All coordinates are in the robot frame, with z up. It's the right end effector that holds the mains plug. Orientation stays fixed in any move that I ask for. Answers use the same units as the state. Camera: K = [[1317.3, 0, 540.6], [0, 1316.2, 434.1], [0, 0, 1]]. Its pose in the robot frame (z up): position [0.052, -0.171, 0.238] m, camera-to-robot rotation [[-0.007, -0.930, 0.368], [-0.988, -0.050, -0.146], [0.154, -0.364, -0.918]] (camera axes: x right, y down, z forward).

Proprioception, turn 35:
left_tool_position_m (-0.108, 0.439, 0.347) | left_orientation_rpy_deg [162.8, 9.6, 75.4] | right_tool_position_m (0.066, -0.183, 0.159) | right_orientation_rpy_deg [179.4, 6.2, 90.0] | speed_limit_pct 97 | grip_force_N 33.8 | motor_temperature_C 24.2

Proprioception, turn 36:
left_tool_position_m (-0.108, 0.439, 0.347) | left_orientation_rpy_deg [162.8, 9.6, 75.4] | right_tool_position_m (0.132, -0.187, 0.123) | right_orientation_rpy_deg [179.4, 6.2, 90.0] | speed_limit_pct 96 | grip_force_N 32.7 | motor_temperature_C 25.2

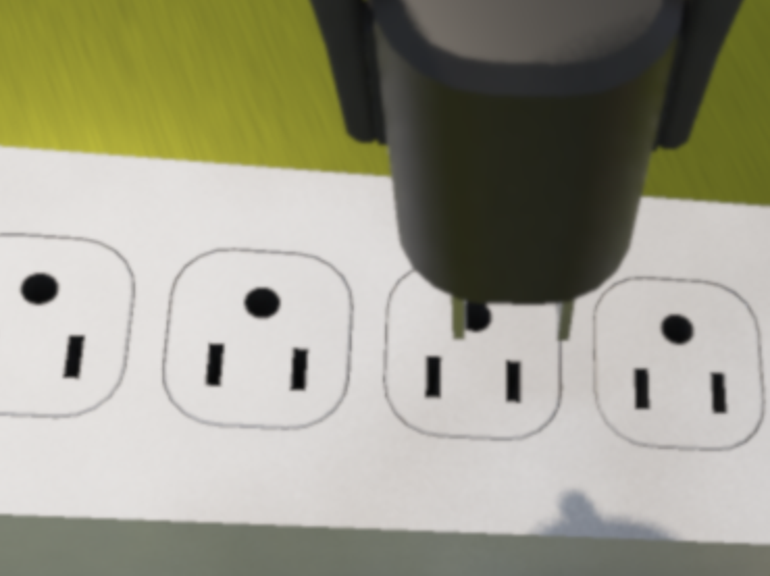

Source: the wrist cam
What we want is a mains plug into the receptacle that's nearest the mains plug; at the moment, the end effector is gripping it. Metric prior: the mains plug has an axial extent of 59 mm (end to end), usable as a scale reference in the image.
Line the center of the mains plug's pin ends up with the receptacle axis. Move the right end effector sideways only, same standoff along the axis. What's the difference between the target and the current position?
(0.011, 0.000, 0.000)
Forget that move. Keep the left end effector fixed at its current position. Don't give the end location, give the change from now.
(0.000, 0.000, 0.000)
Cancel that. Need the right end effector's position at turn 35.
(0.066, -0.183, 0.159)
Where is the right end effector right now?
(0.132, -0.187, 0.123)
